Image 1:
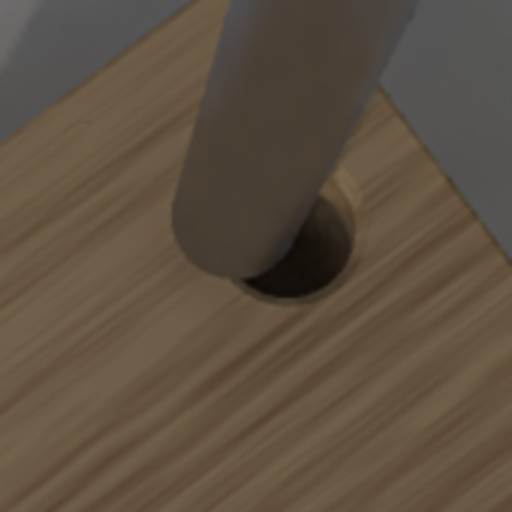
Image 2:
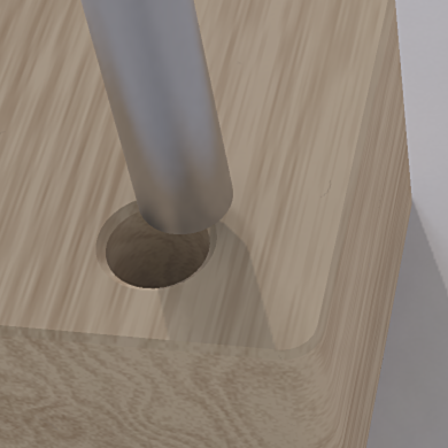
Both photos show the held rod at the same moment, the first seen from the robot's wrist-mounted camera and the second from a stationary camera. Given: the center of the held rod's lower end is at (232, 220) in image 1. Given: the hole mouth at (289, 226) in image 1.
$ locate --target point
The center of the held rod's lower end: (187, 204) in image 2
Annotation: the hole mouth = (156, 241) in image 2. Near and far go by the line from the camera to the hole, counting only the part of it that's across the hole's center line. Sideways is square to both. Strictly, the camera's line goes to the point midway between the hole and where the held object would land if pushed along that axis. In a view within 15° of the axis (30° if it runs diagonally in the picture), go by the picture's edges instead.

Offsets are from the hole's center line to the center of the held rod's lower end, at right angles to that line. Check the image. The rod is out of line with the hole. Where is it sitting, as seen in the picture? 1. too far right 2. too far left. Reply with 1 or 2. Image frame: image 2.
1
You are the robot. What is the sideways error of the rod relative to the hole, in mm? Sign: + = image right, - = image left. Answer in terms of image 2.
+4.6 mm
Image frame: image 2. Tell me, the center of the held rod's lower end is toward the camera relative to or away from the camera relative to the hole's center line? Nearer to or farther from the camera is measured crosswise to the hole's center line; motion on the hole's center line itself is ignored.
away
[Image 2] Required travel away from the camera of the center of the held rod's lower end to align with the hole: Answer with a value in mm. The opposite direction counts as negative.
-2.7
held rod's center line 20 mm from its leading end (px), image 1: (265, 138)
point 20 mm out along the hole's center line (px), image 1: (330, 147)
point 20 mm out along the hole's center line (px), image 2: (124, 126)
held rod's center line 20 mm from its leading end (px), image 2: (158, 86)
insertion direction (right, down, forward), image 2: [0.04, 0.59, 0.80]
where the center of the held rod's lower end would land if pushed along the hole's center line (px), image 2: (190, 215)
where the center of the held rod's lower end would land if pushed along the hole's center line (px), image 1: (229, 227)
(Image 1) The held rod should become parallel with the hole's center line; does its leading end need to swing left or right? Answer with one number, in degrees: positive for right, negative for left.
0
